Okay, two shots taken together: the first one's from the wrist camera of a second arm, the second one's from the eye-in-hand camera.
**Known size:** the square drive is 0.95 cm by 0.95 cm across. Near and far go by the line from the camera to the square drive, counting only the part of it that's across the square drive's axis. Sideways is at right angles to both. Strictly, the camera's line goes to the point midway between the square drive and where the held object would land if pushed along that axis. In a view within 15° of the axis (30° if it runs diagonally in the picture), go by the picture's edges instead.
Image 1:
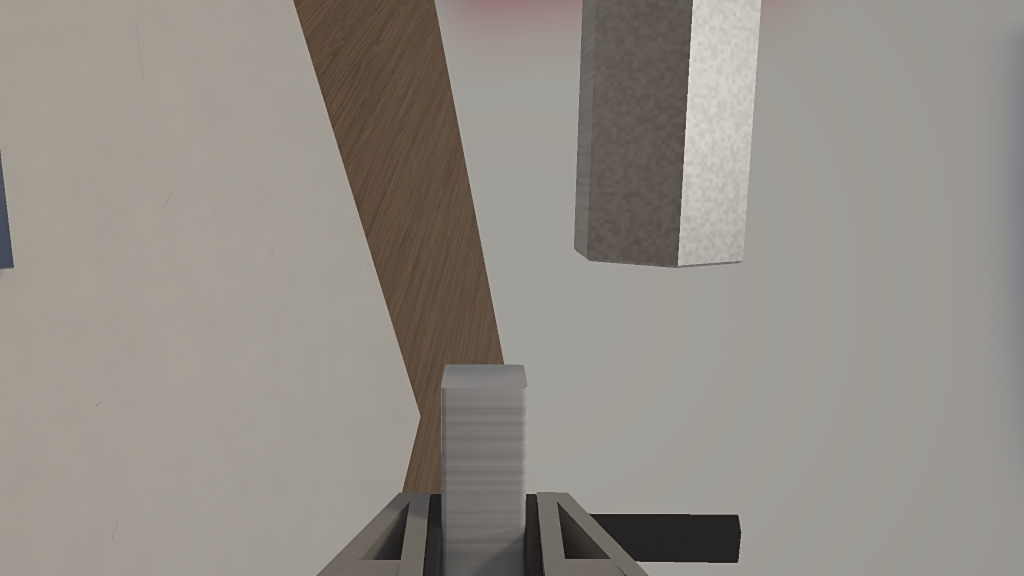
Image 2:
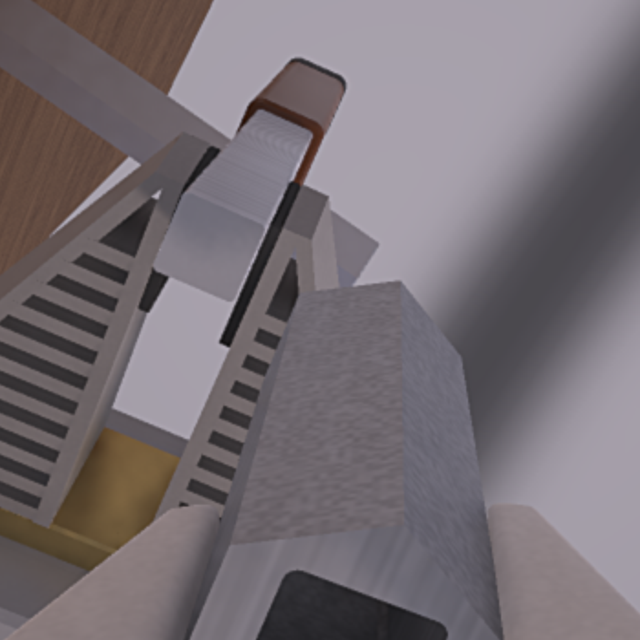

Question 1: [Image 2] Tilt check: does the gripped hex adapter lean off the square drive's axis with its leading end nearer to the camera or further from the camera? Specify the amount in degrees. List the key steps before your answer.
If it were straight, the gripped hex adapter would be seen about 21° from end-on
It's seen about 20° from end-on
Its tail end leans 21 - 20 = 1° nearer to the camera, so its leading end points further from the camera
Answer: further, 1°

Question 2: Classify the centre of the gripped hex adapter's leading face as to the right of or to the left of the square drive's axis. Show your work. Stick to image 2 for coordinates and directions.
Leading end at (362, 367), square drive at (208, 247)
Gap along the axis ≈ 14.0 mm
Pushed straight on, it lands at (367, 321)
Its miss has a component of 174.3 px to the right
Scale that way ≈ 9.3 px/mm
Offset = 174.3 / 9.3 = 18.7 mm
Answer: right

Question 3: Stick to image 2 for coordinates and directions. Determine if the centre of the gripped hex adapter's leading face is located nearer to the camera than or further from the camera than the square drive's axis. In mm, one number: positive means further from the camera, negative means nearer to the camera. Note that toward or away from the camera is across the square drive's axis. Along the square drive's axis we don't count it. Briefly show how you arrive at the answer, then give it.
Image 2: leading end at (362, 367), square drive at (208, 247)
Image 1: leading end at (653, 256), square drive at (484, 375)
Let g be the gap along the axis, d the offset away from image 2's camera, and s the offset to the right in image 2
s ≈ 18.7 mm
In image 2 it looks 1.8 mm out along the axis: 0.31 g + 0.92 d - 0.23 s = 1.8
In image 1 it looks 13.3 mm out along the axis: 0.96 g - 0.28 d + 0.02 s = 13.3
Solving: g = 14.0 mm, d = 1.9 mm
Answer: 1.9

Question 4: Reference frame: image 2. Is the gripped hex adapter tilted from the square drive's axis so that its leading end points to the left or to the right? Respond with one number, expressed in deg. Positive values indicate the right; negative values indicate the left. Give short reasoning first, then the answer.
Leading end at (362, 367)
30 mm back along its center line: (350, 513)
If it were straight, that would be at (344, 517)
The difference has a component of 4.2 px to the right
At about 13.81 px/mm, that's 4.2 / 13.81 = 0.3 mm
Its tail end leans asin(0.3 / 30) = 1° that way, so its leading end points to the left
Answer: -1

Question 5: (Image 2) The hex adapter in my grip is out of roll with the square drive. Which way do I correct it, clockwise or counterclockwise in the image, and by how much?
Clockwise, by 2°.

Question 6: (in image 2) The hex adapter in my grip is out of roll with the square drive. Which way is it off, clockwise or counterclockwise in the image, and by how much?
Counterclockwise, by 2°.
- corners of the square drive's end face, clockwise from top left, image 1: (445, 364), (523, 364), (528, 388), (440, 388)
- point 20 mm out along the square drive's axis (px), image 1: (485, 200)
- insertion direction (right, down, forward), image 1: [-0.01, 0.98, 0.17]
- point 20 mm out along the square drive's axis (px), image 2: (171, 304)
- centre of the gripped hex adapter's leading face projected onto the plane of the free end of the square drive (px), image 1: (648, 377)

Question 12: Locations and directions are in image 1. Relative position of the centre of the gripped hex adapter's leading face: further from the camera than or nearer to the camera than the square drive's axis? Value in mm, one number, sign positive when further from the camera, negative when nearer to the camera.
1.6

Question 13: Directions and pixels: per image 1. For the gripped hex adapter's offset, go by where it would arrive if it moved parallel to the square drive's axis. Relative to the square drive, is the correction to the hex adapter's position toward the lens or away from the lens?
Toward the lens
